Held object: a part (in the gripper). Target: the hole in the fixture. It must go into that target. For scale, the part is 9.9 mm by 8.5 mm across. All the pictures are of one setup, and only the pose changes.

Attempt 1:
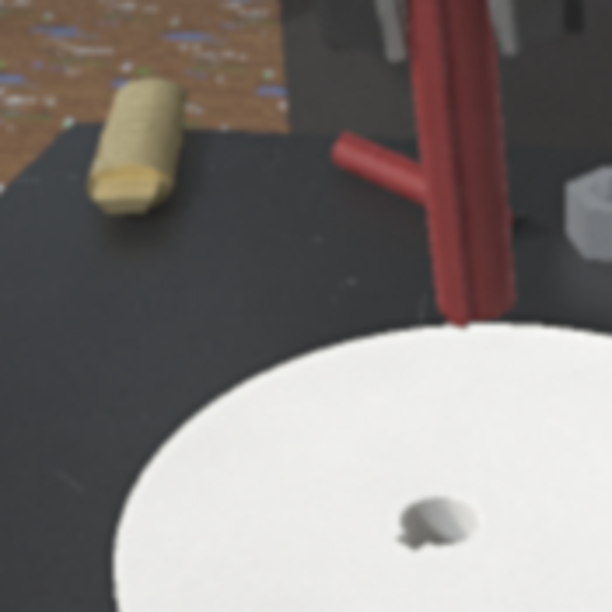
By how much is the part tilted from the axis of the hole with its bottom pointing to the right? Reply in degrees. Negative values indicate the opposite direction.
4
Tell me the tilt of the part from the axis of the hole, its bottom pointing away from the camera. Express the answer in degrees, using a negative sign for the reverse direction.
4
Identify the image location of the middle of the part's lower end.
(476, 304)
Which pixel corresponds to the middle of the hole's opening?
(440, 519)
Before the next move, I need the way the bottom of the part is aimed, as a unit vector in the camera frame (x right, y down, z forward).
[0.08, 0.84, 0.53]
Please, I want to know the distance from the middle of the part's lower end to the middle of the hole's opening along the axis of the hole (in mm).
30.2 mm

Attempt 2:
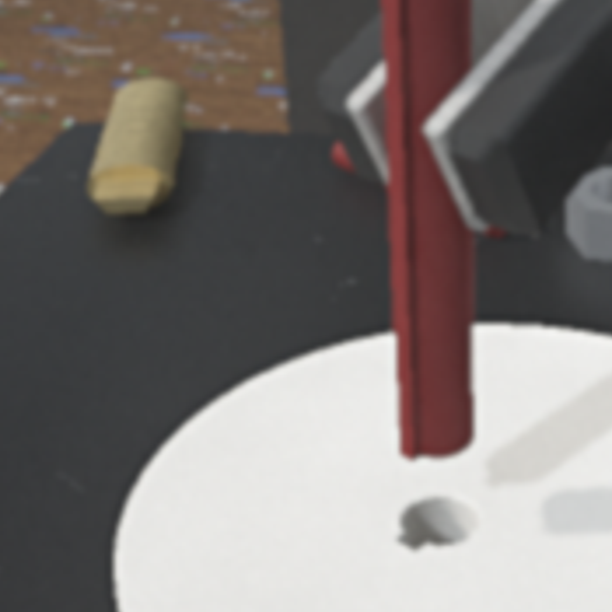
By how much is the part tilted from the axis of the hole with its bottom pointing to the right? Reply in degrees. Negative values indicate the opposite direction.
0
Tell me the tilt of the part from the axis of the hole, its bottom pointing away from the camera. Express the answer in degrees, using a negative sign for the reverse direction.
0
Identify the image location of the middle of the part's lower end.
(438, 441)
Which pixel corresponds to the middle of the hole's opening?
(440, 519)
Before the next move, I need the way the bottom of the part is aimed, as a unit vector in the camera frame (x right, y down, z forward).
[0.01, 0.88, 0.47]
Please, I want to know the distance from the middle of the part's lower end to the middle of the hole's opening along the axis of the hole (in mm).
11.4 mm

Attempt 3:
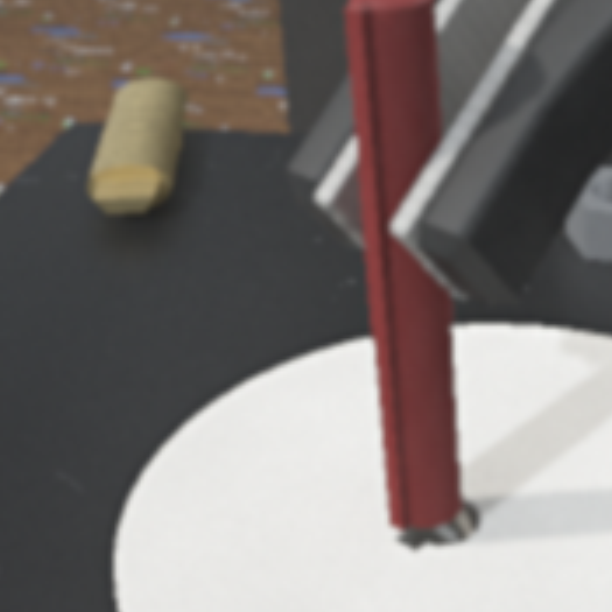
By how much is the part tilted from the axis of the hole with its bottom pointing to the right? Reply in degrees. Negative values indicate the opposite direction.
2
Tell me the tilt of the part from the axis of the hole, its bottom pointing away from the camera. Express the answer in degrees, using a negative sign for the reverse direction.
-1
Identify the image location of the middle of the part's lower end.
(427, 509)
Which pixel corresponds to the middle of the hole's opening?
(440, 519)
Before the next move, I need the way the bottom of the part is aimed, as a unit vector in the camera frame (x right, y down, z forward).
[0.04, 0.89, 0.45]
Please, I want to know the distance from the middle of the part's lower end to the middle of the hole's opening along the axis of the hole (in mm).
2.0 mm

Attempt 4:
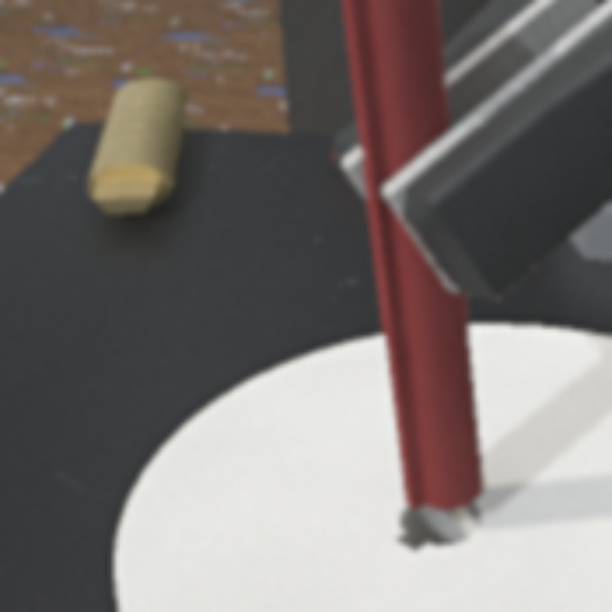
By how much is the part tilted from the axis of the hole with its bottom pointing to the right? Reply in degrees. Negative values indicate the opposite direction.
4
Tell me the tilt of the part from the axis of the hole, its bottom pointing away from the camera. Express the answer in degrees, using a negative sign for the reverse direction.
-4
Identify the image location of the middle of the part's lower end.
(450, 493)
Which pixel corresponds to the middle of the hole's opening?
(440, 519)
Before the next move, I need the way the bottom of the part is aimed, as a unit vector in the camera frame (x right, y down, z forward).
[0.09, 0.91, 0.41]
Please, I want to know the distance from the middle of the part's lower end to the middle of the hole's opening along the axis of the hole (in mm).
2.6 mm

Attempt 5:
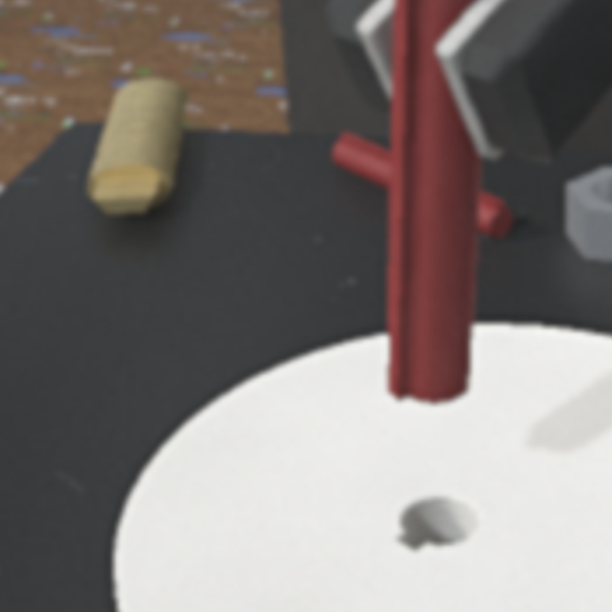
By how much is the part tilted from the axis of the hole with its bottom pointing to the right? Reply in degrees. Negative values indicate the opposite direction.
-3
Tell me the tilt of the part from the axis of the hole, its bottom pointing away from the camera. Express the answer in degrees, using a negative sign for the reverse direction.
-3
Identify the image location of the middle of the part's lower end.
(433, 388)
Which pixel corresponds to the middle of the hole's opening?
(440, 519)
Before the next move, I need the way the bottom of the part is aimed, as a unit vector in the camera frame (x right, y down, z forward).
[-0.04, 0.91, 0.42]
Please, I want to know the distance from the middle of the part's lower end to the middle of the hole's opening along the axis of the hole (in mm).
18.9 mm

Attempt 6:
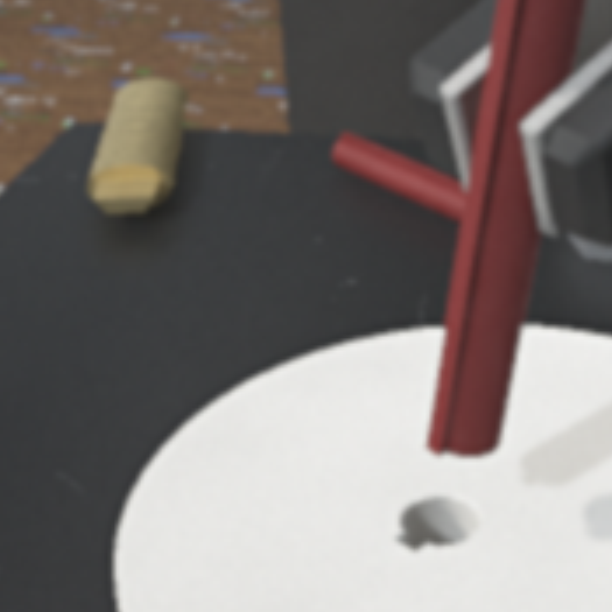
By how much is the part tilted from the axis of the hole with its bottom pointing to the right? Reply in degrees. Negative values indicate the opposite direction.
-9
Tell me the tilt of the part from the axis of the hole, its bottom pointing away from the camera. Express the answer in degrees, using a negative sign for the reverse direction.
0
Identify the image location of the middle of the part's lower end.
(464, 440)
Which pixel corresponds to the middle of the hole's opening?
(440, 519)
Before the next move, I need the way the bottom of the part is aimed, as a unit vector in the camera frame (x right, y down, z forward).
[-0.15, 0.88, 0.46]
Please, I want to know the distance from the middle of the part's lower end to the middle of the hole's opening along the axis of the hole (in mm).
12.4 mm

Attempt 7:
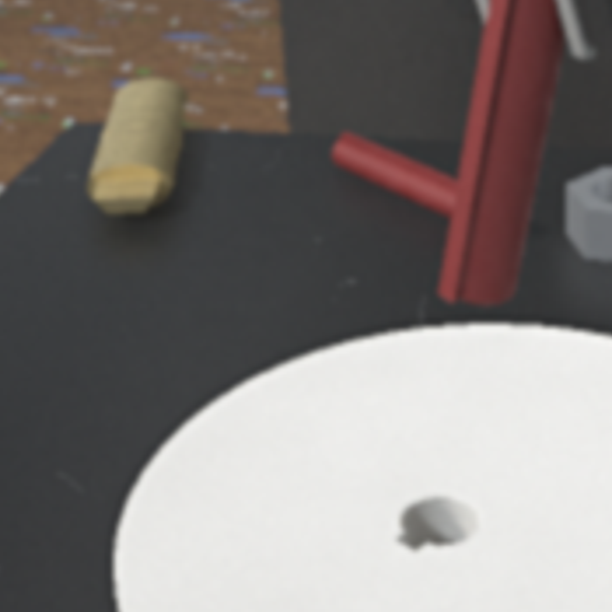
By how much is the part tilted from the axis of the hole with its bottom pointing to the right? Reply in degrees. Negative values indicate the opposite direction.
-10
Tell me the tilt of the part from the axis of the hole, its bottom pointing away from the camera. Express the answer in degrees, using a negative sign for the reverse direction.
-2
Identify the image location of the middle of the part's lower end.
(477, 289)
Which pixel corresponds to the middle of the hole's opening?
(440, 519)
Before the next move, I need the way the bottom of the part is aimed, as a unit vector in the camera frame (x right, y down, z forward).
[-0.16, 0.88, 0.44]
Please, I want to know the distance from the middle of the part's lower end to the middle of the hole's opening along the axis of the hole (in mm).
28.5 mm
